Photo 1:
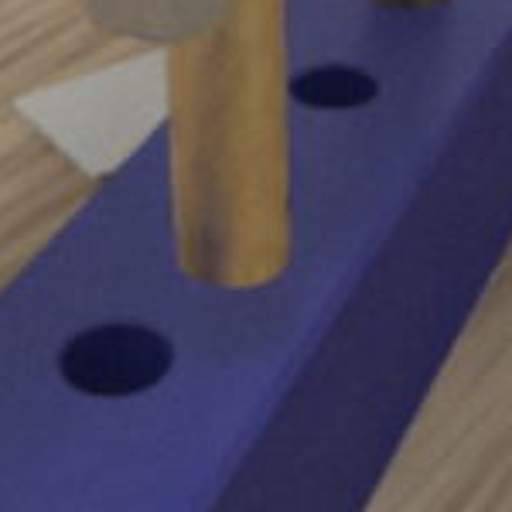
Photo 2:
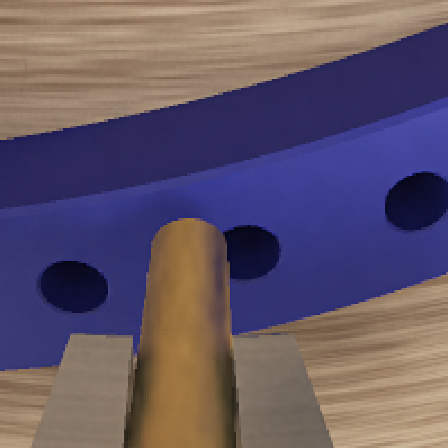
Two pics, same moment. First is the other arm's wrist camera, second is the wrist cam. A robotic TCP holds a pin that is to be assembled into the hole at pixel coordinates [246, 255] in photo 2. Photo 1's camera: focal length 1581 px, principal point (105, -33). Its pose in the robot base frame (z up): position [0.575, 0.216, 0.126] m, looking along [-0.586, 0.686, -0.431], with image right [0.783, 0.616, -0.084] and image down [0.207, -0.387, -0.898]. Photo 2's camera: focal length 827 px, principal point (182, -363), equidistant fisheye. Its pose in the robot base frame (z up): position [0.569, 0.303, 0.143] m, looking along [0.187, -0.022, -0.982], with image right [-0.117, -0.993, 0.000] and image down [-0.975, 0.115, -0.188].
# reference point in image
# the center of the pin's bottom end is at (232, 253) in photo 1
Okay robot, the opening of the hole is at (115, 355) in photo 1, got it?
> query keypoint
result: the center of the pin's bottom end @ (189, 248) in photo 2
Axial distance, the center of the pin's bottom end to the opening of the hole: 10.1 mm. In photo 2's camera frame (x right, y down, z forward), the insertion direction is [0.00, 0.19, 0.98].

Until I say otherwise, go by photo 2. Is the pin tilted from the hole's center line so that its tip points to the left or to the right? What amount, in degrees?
right, 1 degree
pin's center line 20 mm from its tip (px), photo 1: (224, 53)

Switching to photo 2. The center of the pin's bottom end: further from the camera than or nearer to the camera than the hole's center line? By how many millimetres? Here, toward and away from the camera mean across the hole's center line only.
nearer, 8 mm

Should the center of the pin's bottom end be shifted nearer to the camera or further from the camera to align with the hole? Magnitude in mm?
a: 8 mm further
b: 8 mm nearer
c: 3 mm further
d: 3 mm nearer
a
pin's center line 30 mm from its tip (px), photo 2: (183, 386)
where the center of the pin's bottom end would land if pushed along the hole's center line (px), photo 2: (188, 214)
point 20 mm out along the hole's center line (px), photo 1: (96, 171)

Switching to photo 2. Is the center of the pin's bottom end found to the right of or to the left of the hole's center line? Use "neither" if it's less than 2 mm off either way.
left
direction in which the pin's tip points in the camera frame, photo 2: [0.03, 0.19, 0.98]
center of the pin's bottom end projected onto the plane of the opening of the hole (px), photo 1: (237, 343)
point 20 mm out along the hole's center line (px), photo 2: (256, 330)
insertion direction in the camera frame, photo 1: [0.08, 0.90, 0.43]

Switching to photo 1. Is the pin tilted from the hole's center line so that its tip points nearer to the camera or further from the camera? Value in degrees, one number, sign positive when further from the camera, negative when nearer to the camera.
-1

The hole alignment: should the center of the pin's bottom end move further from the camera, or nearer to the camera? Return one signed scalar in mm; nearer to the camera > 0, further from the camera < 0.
0
